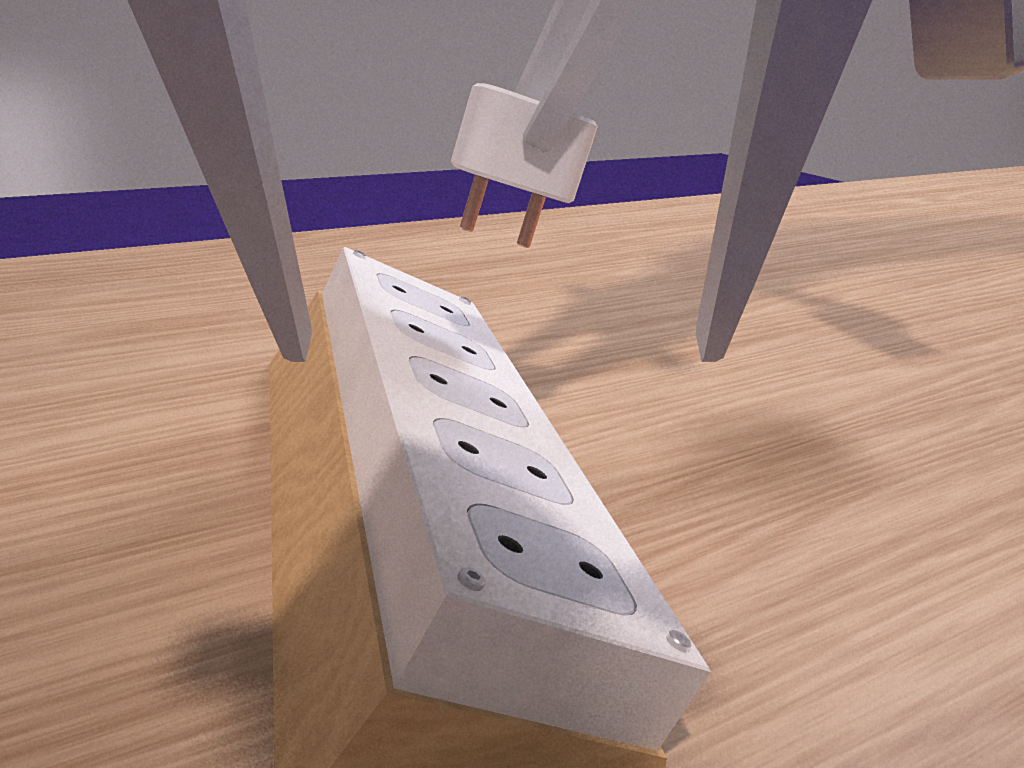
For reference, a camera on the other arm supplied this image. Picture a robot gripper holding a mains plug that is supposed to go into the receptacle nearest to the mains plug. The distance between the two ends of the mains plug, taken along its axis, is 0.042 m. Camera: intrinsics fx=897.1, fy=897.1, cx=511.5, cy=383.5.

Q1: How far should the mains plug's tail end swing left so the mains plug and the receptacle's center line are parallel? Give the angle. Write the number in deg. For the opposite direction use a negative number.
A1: -10
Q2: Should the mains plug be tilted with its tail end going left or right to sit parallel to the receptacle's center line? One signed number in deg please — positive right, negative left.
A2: 10
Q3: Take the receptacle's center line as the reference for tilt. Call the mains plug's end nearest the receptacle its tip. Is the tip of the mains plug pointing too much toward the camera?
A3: Yes
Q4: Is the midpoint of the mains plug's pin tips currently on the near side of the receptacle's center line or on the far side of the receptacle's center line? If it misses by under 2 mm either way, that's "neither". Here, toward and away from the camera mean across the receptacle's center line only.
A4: neither
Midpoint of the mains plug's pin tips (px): (494, 238)
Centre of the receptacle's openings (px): (443, 339)
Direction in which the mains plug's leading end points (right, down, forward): [-0.30, 0.92, 0.24]
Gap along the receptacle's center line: 36.1 mm
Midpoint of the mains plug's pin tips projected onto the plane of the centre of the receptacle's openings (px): (443, 339)
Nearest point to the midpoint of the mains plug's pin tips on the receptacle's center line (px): (494, 238)
